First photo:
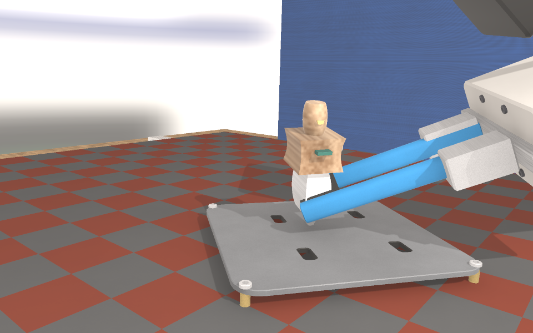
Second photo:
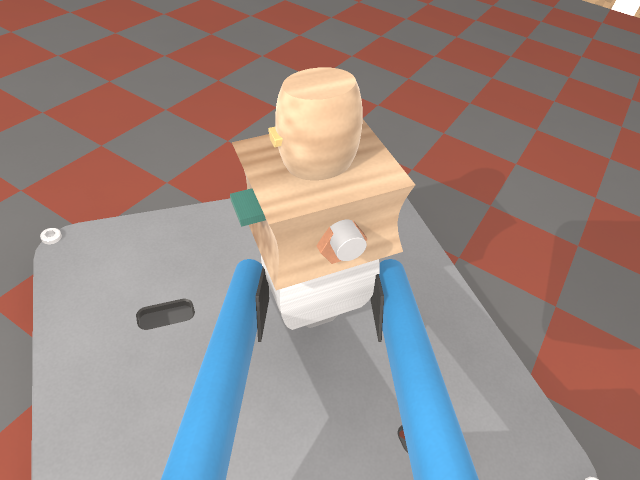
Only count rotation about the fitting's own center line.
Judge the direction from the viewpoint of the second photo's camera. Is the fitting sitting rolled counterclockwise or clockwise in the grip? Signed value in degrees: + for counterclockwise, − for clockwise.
21.4
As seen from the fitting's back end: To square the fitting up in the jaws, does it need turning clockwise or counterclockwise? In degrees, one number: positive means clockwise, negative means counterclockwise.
21.4
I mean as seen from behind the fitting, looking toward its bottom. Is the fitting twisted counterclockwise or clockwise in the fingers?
Counterclockwise
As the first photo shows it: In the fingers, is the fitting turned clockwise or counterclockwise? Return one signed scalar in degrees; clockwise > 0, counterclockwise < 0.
-21.4
